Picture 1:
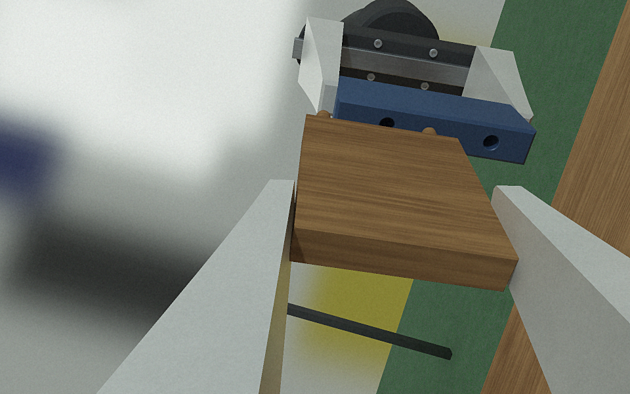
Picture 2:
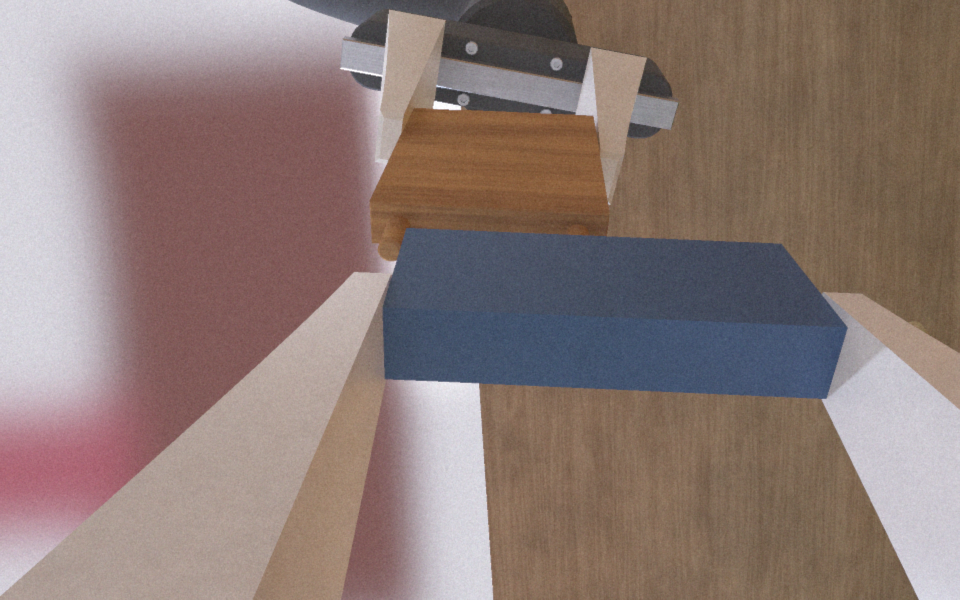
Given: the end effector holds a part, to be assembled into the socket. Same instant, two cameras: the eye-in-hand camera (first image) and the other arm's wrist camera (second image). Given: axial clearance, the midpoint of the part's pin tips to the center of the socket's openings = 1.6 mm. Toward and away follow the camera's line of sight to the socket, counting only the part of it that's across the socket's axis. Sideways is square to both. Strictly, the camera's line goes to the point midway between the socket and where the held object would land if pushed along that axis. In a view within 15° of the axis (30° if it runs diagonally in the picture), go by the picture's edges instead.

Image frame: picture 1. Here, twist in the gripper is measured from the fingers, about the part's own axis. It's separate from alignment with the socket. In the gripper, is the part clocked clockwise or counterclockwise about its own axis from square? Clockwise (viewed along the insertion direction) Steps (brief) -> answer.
Across its tip, its midline runs from [316, 115] to [434, 134]
Square in the fingers, that would run from [315, 123] to [436, 126]
So it's rolled about 8° clockwise
=> Clockwise
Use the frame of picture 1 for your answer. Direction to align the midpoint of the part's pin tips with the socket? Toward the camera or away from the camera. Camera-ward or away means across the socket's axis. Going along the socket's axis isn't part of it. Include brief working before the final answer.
Picture 1: tip at [376, 124], socket at [439, 134]
Picture 2: tip at [483, 257], socket at [600, 265]
Let g be the gap along the axis, d the offset away from picture 1's camera, and s the offset to the right in picture 1
s ≈ -21.9 mm
In picture 1 it looks -14.0 mm out along the axis: 0.39 g + 0.91 d + 0.13 s = -14.0
In picture 2 it looks -24.1 mm across the axis (right is positive): 0.76 d + 0.65 s = -24.1
Solving: g = 1.7 mm, d = -13.0 mm
=> Away
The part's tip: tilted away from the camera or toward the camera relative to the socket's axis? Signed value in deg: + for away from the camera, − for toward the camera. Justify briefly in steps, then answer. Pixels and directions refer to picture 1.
If it were straight, the part would be seen about 19° from end-on
It's seen about 24° from end-on
Its back end leans 24 - 19 = 5° away from the camera, so its tip points toward the camera
=> -5
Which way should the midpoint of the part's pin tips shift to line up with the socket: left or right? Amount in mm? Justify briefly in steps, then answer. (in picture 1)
Tip at [376, 124], socket at [439, 134]
Gap along the axis ≈ 1.6 mm
Pushed straight in, it lands at [375, 123]
Its miss has a component of 56.8 px left
Scale that way ≈ 2.6 px/mm
Offset = 56.8 / 2.6 = 21.8 mm
=> Right, 21.8 mm
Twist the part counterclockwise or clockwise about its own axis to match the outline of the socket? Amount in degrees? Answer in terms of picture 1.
0°
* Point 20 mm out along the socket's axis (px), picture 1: [448, 153]
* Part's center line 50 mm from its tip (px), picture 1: [389, 191]
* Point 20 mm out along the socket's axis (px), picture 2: [591, 229]
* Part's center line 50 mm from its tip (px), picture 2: [496, 169]
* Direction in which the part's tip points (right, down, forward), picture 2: [-0.07, 0.52, -0.85]
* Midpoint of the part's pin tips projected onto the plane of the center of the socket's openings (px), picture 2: [483, 260]
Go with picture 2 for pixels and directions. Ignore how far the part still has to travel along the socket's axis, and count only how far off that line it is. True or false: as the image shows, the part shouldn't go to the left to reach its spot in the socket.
True
